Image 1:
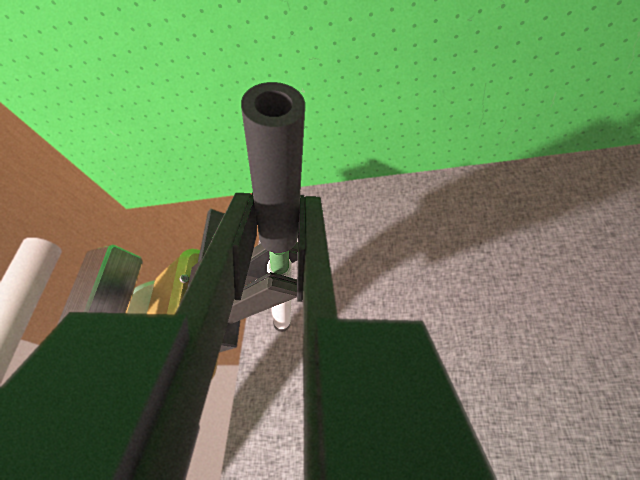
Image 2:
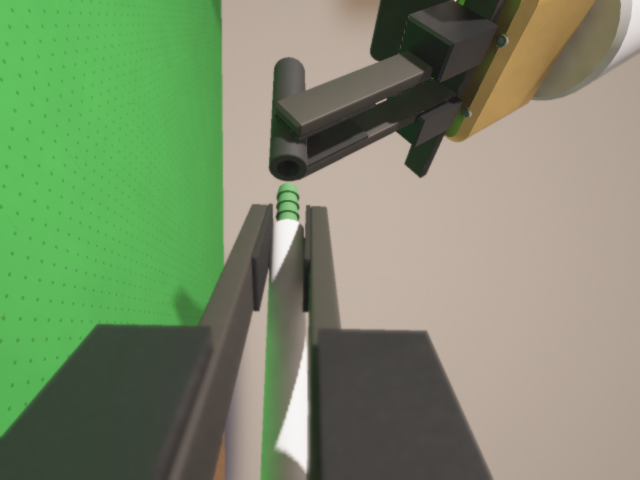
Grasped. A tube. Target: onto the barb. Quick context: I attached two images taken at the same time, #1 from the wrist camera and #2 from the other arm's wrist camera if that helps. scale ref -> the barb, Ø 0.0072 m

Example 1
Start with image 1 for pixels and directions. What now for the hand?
It's lined up and straight, so slide it straight on.
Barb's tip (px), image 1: (279, 248)
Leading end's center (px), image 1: (278, 236)
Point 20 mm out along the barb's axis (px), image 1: (277, 218)
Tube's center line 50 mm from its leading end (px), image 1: (274, 121)
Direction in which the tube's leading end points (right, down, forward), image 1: [-0.08, 0.48, 0.88]
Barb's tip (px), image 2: (288, 188)
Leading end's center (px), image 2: (288, 168)
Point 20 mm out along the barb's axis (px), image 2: (288, 145)
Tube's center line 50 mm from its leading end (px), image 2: (289, 78)
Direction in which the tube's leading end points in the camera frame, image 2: [0.04, 0.84, -0.55]
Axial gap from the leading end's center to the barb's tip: 8.7 mm
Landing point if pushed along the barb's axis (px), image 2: (288, 188)
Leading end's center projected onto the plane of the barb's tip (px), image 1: (279, 248)
